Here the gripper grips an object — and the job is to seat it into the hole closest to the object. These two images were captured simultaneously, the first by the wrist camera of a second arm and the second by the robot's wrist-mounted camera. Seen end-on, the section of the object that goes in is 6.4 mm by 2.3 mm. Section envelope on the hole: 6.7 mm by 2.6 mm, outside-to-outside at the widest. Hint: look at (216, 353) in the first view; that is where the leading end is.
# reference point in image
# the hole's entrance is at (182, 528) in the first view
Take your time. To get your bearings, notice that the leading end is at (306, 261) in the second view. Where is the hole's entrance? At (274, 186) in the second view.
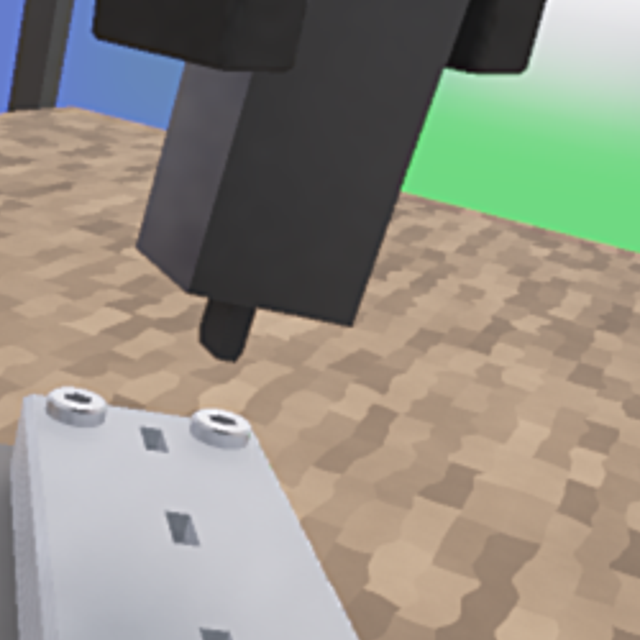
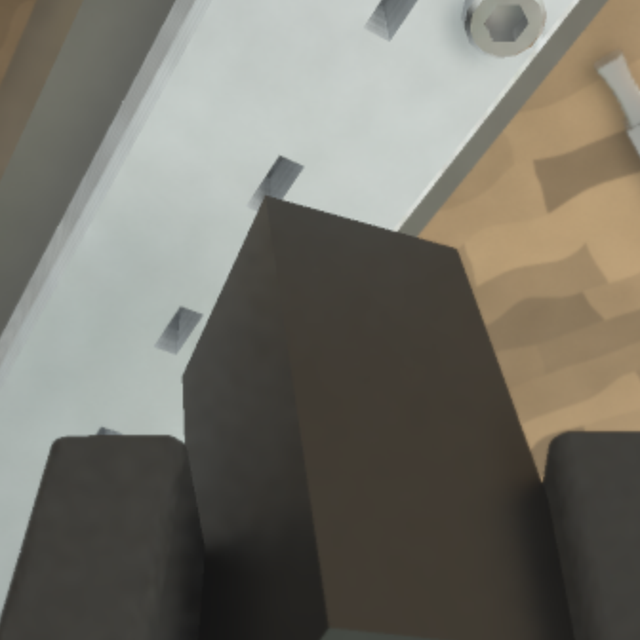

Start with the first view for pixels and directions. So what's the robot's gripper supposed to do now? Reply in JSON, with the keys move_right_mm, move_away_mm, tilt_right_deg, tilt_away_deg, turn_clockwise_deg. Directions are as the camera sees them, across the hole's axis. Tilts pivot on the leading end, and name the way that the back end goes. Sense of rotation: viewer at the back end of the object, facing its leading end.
{"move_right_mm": 1.1, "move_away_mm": -4.8, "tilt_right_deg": -2, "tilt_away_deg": -5, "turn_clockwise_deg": 7}

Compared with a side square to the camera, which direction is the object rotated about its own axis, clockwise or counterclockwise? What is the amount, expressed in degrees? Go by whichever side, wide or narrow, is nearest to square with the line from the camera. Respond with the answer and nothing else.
counterclockwise, 22 deg

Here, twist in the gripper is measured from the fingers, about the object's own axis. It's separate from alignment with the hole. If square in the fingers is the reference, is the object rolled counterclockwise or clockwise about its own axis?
clockwise
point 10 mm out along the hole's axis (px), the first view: (208, 431)
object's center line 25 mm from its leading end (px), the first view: (306, 64)
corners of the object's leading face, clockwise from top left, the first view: (198, 343), (217, 346), (235, 363), (215, 359)
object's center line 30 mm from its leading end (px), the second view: (365, 582)
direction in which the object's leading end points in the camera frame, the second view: [-0.16, -0.66, 0.73]
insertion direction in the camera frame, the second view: [-0.08, -0.69, 0.72]
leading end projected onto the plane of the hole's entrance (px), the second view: (301, 148)
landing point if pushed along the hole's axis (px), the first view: (176, 505)

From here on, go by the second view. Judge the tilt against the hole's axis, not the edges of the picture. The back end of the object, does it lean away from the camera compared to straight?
No

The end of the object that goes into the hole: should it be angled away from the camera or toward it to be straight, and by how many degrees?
Toward the camera, 2°

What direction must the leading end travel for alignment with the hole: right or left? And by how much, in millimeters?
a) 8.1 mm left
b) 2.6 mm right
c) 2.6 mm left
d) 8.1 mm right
c

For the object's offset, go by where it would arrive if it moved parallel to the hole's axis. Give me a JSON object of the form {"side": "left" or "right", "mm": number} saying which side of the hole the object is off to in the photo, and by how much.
{"side": "right", "mm": 2.6}
